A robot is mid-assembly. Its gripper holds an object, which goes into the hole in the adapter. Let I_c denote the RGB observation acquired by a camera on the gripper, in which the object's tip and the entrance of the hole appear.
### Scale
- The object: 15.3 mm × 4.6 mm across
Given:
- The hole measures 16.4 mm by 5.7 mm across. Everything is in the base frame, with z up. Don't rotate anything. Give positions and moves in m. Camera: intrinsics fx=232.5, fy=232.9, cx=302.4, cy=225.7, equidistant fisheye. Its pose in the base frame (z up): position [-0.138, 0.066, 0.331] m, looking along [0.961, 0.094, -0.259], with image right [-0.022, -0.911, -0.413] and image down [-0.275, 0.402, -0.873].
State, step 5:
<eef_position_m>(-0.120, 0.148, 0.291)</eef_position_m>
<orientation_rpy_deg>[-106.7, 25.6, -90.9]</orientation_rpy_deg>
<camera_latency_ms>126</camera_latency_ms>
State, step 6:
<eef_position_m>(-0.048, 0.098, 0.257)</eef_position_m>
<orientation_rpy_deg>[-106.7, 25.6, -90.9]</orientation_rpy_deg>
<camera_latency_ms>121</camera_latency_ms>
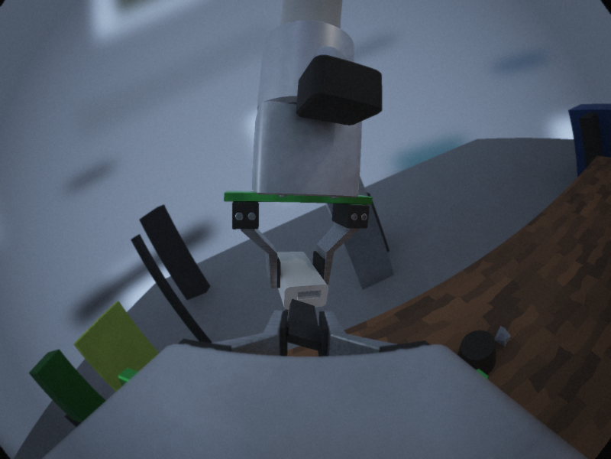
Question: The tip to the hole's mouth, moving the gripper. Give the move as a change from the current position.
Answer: (0.009, -0.006, 0.000)

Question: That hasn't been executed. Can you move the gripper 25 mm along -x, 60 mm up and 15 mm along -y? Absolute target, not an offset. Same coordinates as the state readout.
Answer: (-0.073, 0.083, 0.317)
